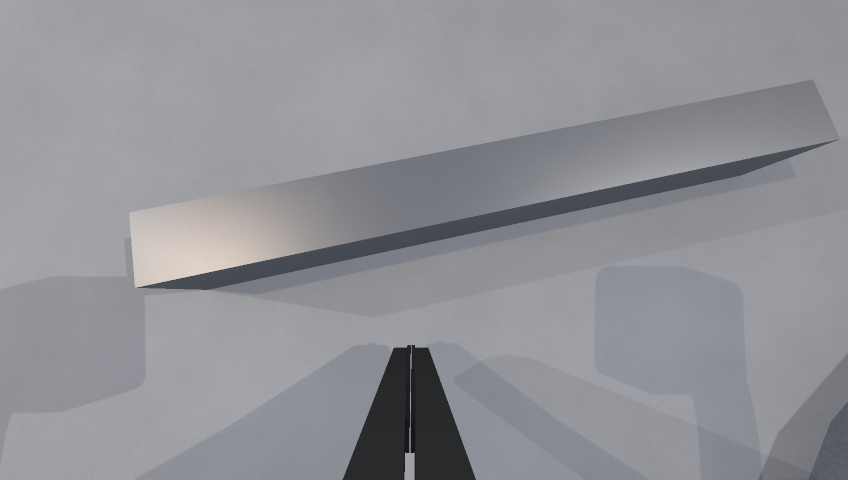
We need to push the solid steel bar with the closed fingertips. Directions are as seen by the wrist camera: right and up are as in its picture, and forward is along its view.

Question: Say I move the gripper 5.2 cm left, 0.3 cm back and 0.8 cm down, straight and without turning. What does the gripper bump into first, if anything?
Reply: Nothing

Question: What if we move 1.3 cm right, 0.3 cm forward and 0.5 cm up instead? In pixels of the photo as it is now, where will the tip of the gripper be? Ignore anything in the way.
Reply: (456, 338)
